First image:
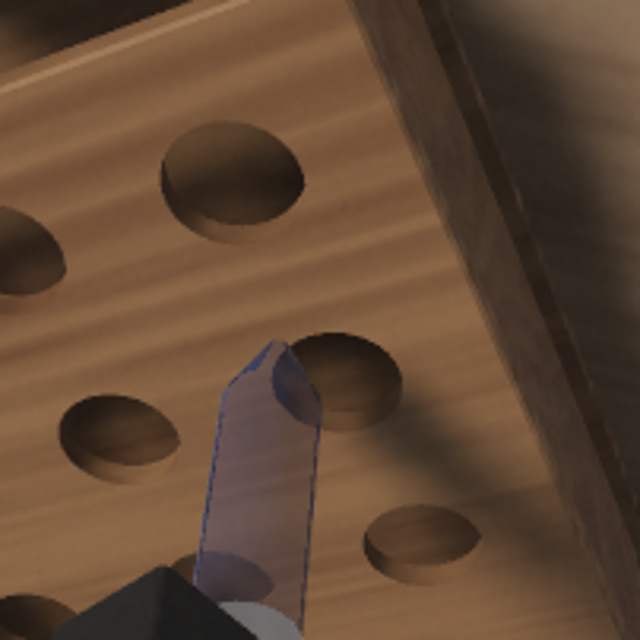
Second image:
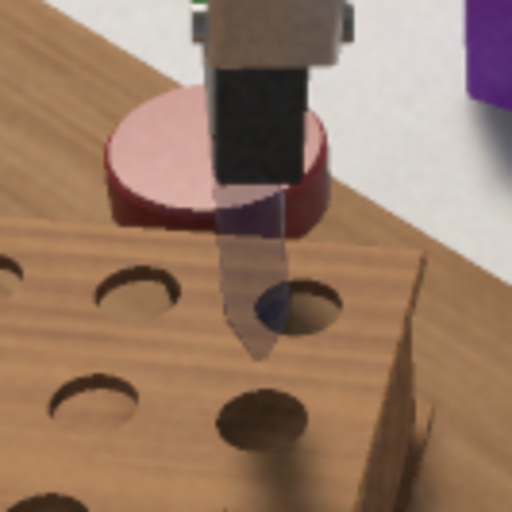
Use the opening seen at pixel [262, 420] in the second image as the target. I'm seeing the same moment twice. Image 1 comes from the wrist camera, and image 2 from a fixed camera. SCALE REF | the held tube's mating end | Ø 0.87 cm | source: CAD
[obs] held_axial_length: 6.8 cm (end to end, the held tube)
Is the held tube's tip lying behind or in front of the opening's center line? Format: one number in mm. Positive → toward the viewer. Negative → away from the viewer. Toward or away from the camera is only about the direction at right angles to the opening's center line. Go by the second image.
-9
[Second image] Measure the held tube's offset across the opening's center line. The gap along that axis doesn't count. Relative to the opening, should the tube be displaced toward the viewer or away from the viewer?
Toward the viewer
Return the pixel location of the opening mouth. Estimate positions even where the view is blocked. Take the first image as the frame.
[336, 383]
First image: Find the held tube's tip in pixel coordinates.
[278, 349]
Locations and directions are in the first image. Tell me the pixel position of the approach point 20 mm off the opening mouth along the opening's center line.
[318, 539]
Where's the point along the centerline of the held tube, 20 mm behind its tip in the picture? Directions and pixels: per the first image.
[259, 508]
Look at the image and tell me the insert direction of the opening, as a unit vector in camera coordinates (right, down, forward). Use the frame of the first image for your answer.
[0.12, -0.72, 0.69]
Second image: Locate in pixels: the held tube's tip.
[259, 356]
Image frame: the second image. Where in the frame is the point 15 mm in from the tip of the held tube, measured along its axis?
[253, 271]
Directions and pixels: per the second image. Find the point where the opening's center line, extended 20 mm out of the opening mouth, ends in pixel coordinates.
[249, 306]
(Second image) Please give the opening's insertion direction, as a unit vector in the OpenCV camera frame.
[0.05, 0.75, 0.66]
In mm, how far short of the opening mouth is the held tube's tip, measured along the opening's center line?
4 mm
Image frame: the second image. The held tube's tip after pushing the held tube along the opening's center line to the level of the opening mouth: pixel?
[262, 377]
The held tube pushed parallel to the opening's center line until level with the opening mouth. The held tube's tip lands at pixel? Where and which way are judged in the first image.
[282, 322]
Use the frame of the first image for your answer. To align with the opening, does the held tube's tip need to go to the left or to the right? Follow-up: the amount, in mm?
6 mm right
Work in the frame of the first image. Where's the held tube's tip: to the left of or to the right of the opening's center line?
Left
